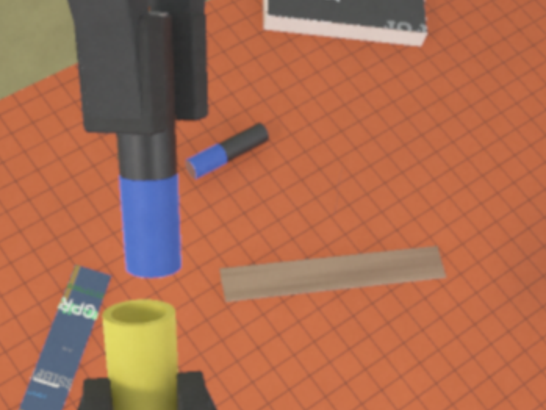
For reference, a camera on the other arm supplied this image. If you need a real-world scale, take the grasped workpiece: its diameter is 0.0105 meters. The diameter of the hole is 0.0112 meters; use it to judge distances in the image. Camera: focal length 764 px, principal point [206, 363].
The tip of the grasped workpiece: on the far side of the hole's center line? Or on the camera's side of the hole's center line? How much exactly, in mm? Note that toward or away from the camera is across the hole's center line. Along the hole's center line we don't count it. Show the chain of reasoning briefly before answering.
Tip at [153, 269], hole at [139, 312]
Gap along the axis ≈ 10.2 mm
Pushed straight in, it lands at [156, 319]
Its miss has a component of 7.5 px towards the camera
Scale that way ≈ 1.88 px/mm
Offset = 7.5 / 1.88 = 4.0 mm
Answer: camera's side, 4.0 mm

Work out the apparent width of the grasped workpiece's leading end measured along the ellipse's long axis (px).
53 px

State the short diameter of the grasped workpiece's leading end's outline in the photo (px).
19 px

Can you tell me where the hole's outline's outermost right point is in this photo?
[167, 310]

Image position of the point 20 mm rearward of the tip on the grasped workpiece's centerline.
[147, 162]

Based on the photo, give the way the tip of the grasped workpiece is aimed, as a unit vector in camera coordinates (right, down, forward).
[0.02, 0.88, 0.47]

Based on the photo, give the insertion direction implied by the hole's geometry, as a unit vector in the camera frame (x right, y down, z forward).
[0.03, 0.90, 0.43]

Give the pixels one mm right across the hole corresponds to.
5.0

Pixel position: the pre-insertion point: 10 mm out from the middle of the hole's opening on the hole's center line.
[135, 264]

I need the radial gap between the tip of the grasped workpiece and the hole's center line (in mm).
5.2 mm
